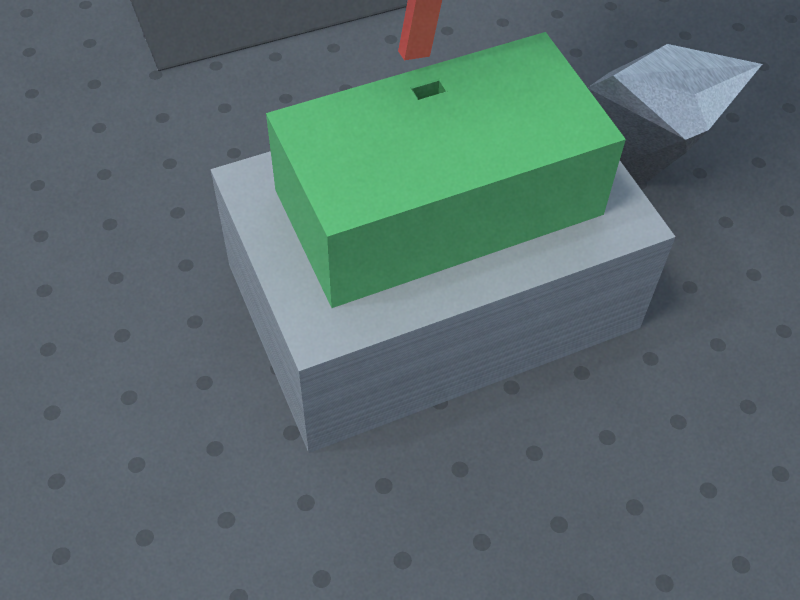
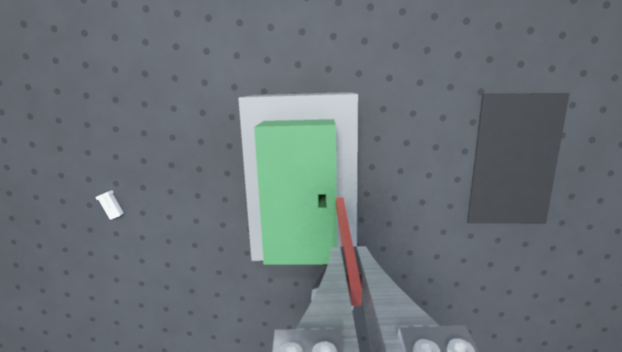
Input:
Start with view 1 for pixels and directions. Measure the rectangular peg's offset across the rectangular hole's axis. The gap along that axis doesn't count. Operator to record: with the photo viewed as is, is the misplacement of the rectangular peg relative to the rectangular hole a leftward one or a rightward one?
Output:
Leftward

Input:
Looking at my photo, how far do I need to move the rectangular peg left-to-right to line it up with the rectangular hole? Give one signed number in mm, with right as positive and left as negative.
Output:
+4.2 mm

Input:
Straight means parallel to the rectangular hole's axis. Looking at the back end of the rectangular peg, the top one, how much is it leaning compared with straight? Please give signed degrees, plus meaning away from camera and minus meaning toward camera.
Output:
+6°

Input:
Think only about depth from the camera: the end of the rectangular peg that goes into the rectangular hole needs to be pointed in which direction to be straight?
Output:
Away from the camera

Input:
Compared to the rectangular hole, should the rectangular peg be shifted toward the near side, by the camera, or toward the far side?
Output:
Toward the near side, 8.0 mm.

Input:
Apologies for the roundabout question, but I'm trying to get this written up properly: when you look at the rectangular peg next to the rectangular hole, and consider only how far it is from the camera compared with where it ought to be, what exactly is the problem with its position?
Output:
It's too far from the camera

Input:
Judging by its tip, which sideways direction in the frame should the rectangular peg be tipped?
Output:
Right
